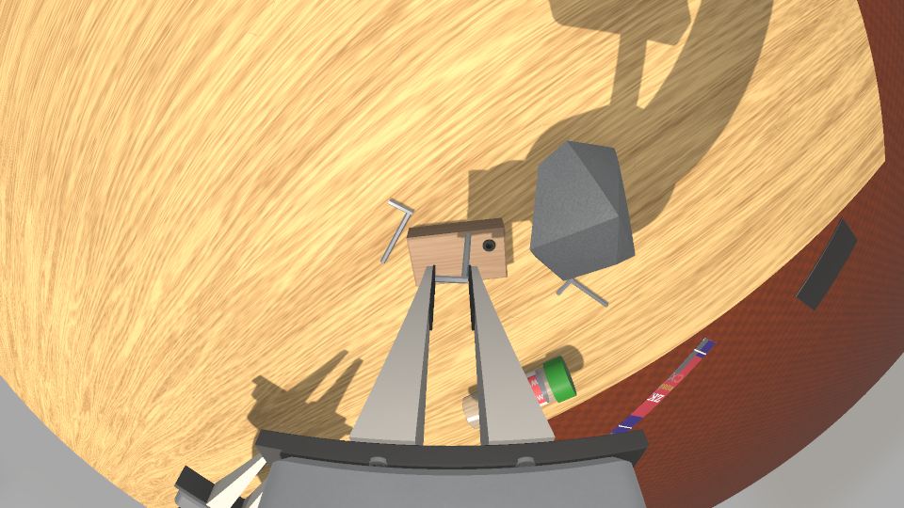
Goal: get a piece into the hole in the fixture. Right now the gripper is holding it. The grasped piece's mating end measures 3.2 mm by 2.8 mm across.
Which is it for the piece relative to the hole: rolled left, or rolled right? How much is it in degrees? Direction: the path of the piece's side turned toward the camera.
Can't tell exactly from this view: somewhere between 11.0 degrees left and 34.0 degrees right. I'd look again from closer, or from another side.

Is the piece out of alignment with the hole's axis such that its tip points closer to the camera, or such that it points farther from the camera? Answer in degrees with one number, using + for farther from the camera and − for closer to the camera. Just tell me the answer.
-6.0

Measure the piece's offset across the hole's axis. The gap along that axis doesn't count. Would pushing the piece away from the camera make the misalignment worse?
No

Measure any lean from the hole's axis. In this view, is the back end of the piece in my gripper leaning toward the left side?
Yes

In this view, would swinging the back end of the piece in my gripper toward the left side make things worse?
Yes

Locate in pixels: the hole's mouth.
(489, 246)

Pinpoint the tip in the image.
(468, 235)

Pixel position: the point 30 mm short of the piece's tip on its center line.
(465, 269)

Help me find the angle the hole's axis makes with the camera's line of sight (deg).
27.8 degrees

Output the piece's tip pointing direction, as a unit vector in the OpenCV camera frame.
[0.08, -0.58, 0.81]

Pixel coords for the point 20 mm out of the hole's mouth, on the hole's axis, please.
(492, 264)

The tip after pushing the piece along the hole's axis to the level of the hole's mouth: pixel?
(468, 234)
